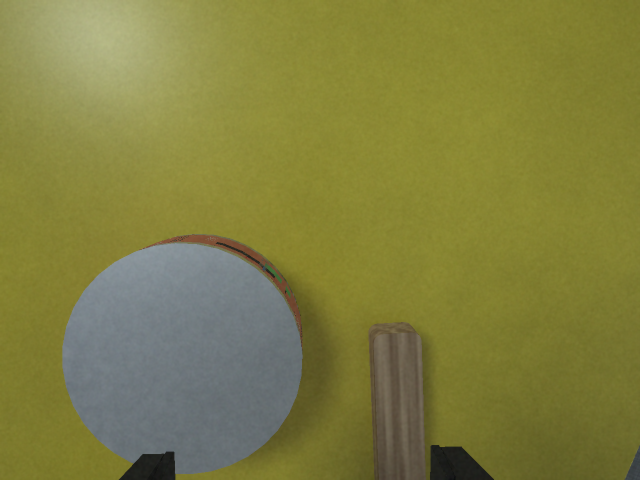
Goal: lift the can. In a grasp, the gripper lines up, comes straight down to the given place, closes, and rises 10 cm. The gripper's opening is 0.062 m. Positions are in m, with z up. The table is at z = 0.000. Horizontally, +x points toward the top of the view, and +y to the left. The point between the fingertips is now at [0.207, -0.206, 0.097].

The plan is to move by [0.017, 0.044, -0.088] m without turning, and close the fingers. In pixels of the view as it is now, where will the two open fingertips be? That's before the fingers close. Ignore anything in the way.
[115, 317] and [270, 315]

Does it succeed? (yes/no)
no

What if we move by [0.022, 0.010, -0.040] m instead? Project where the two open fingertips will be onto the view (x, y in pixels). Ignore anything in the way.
[172, 338] and [369, 335]

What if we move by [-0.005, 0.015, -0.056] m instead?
[170, 400] and [348, 397]

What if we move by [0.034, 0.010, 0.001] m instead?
[128, 338] and [394, 333]

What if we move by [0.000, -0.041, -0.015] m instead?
[340, 442] and [564, 436]
